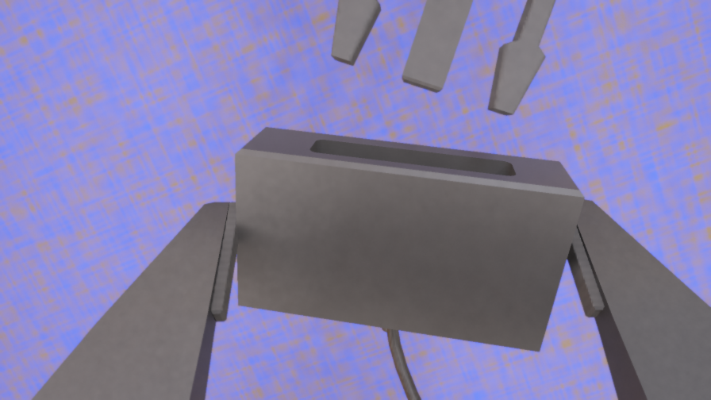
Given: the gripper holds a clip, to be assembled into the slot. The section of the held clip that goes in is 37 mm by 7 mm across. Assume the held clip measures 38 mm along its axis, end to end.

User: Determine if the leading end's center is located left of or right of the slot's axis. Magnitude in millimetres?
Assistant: 0.0 mm
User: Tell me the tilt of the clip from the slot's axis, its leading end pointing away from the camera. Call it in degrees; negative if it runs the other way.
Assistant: -16
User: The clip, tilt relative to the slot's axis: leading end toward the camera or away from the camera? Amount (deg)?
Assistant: Toward, 16°
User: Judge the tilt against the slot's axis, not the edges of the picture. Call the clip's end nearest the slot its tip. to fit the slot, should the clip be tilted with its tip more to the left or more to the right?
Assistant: right
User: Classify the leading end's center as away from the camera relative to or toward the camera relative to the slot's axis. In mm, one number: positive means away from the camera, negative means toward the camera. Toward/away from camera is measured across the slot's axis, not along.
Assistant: -0.4
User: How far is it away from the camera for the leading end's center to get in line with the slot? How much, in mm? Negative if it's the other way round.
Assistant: 0.4
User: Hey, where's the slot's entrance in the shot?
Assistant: (411, 156)
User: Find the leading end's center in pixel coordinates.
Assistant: (420, 86)
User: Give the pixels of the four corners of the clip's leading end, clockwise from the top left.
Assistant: (330, 54), (514, 114), (505, 115), (335, 60)
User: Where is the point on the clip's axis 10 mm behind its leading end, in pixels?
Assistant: (439, 30)
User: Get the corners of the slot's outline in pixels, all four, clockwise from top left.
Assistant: (317, 138), (511, 161), (517, 177), (307, 151)
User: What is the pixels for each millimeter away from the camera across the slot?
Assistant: 1.7
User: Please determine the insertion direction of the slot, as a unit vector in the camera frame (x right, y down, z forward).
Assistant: [-0.08, 0.91, 0.42]
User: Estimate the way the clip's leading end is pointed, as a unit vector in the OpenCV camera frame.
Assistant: [-0.31, 0.94, 0.16]
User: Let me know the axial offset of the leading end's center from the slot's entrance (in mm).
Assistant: 13.5 mm
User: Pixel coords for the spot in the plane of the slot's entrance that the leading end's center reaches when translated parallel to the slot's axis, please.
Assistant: (411, 157)
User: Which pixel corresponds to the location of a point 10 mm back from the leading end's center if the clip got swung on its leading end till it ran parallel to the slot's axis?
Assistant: (428, 27)
